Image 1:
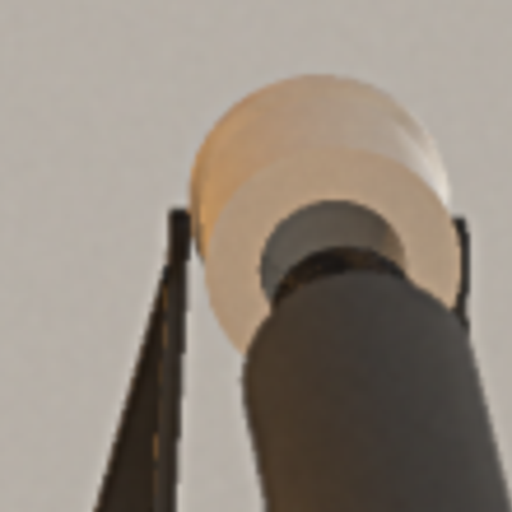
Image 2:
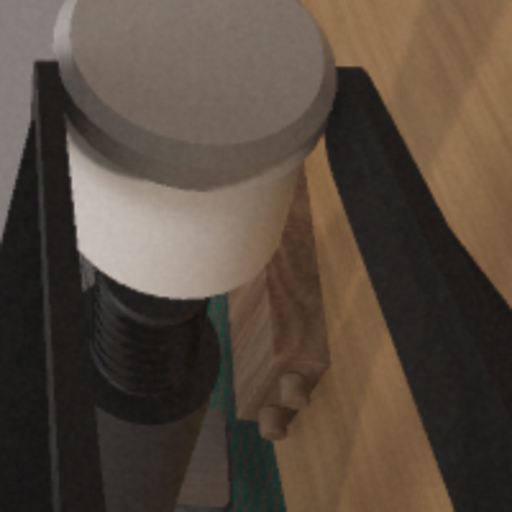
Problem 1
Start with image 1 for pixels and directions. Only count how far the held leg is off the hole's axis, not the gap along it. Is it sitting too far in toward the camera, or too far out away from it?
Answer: Too far in toward the camera

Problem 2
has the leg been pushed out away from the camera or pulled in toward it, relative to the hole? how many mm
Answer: pulled in toward the camera, 2 mm

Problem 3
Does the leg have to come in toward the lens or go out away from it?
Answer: out
